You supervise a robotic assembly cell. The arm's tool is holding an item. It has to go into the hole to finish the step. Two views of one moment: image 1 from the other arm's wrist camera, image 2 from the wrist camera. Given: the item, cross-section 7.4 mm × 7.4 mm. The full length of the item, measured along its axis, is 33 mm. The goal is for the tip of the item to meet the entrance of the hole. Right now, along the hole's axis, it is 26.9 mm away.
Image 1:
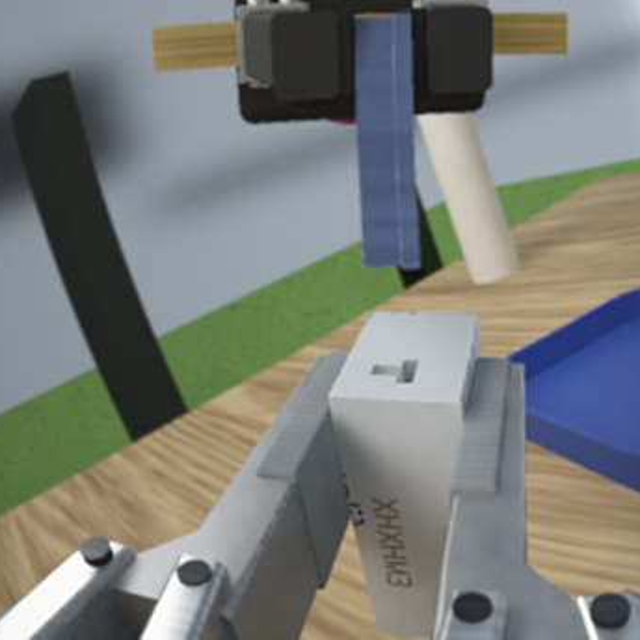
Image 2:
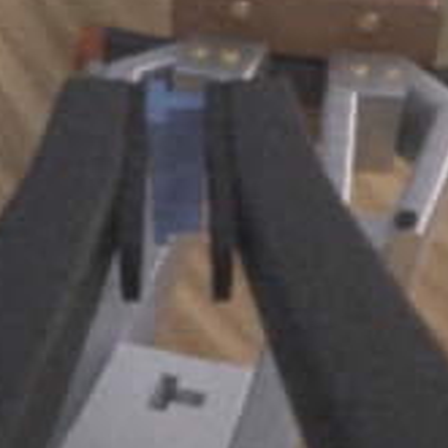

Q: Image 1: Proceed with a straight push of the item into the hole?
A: Not yet. Tilt the item's tail end 11 degrees toward the viewer, pivoting on its tip. Twist it 17 degrees clockwise, as seen from its tail end. Shift the item 1.1 mm to the left and 17.3 mm away from the viewer. Then guide it straight in.
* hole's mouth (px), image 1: [393, 370]
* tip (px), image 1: [390, 264]
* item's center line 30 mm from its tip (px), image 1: [381, 43]
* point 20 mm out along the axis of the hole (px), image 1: [383, 265]
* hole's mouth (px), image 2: [179, 395]
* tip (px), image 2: [179, 227]
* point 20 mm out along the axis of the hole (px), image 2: [181, 333]
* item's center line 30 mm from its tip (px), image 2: [176, 115]
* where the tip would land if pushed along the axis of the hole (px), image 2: [177, 320]
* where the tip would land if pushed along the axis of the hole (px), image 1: [406, 426]
